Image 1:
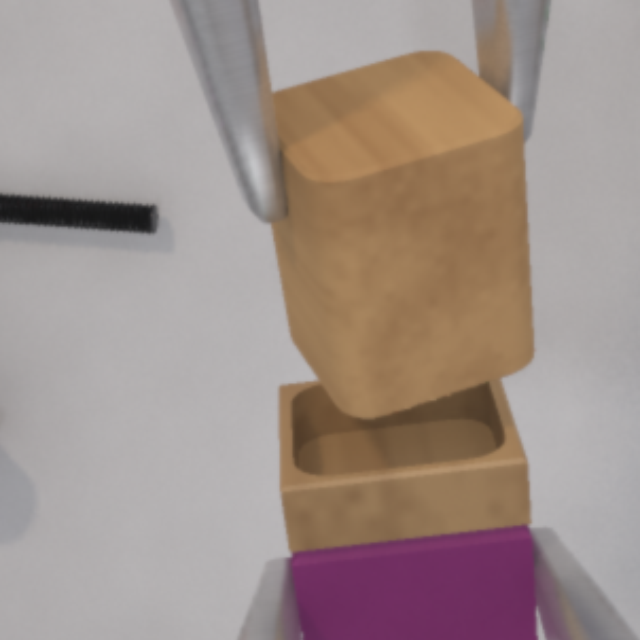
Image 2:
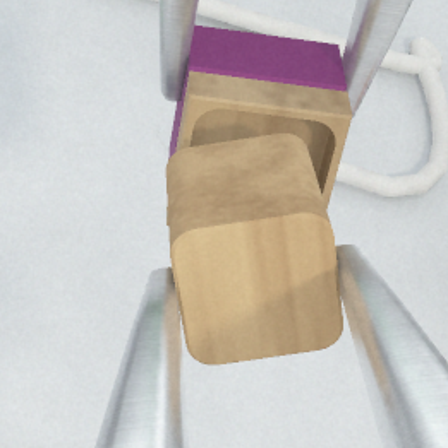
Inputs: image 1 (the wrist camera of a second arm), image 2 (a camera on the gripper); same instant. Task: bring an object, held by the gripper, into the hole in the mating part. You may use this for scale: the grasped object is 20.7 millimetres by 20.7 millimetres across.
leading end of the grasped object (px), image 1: (409, 346)
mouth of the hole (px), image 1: (394, 418)
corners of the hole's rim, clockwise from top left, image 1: (290, 387), (483, 363), (511, 454), (293, 480)
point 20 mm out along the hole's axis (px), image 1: (374, 235)
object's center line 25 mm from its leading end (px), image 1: (383, 115)
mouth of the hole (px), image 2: (256, 174)
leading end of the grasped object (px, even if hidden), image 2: (242, 202)
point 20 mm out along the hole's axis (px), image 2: (261, 255)
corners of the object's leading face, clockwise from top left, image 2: (165, 152), (302, 131), (316, 250), (186, 270)
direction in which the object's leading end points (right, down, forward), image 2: [-0.03, -0.46, 0.89]
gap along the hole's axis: 7.9 mm
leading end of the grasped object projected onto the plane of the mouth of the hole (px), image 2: (241, 172)
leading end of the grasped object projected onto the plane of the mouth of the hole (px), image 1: (416, 416)

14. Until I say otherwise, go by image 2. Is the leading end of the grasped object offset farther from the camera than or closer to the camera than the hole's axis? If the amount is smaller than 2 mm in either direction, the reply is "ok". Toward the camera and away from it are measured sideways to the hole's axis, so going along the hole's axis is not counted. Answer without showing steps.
ok

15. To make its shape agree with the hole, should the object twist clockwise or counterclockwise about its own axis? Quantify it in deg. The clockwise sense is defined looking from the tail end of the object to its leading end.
clockwise, 17°

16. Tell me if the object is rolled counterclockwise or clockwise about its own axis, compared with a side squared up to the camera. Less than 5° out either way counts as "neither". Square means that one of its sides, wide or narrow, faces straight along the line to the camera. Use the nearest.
neither

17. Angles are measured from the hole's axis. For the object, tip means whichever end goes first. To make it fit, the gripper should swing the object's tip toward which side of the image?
Right

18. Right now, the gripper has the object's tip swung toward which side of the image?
Left

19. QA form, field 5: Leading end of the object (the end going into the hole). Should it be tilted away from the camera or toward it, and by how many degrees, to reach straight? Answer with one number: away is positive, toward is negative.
-9°

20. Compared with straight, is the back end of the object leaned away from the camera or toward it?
Toward the camera
